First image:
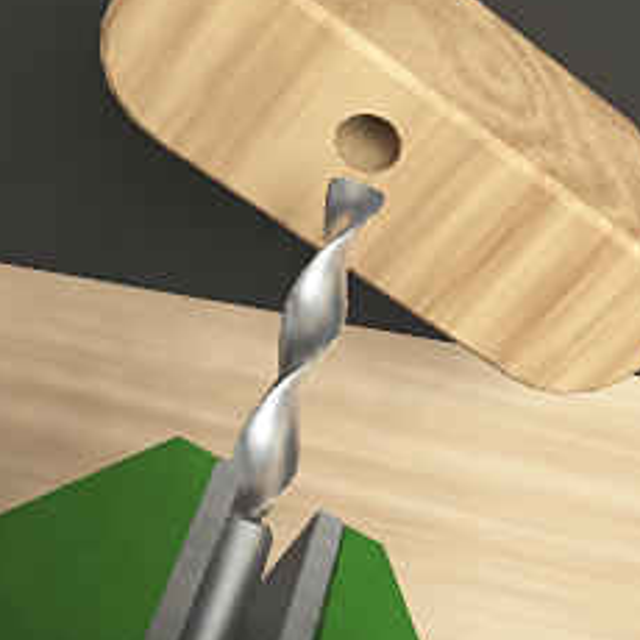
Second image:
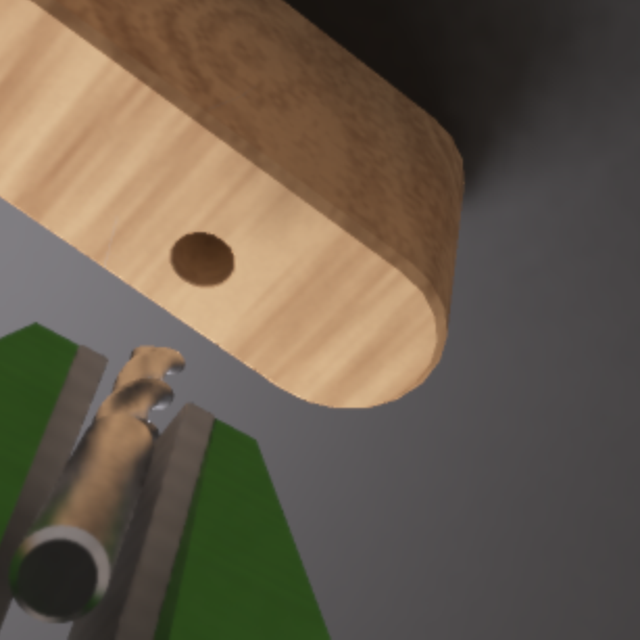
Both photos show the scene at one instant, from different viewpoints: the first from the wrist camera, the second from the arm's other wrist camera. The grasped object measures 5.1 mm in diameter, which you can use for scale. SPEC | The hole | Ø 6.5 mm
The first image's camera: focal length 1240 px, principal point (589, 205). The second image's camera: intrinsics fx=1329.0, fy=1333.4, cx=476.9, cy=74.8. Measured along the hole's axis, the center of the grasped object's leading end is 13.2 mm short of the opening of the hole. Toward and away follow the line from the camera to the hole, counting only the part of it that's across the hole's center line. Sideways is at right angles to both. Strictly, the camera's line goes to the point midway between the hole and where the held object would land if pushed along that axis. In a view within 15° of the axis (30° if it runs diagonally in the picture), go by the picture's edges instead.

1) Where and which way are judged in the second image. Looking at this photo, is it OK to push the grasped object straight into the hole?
No. Tilt the grasped object's tail end 29 deg to the far side, pivoting on its leading end. Shift the grasped object 3 mm to the near side. Then guide it straight in.
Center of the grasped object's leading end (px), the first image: (358, 188)
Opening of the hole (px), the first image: (367, 145)
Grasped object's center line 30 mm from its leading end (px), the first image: (246, 513)
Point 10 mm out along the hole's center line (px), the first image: (351, 193)
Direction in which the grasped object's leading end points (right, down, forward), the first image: [0.18, -0.82, 0.55]
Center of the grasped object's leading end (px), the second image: (158, 360)
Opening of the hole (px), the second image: (202, 260)
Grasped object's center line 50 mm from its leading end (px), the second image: (75, 539)
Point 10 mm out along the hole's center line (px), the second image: (178, 320)
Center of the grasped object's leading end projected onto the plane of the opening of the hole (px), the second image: (192, 277)
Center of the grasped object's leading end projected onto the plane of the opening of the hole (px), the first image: (378, 124)

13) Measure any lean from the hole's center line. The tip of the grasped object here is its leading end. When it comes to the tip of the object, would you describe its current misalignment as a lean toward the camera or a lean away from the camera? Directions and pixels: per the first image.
Toward

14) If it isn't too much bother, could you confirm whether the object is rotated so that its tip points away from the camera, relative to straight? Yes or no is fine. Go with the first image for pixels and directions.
No
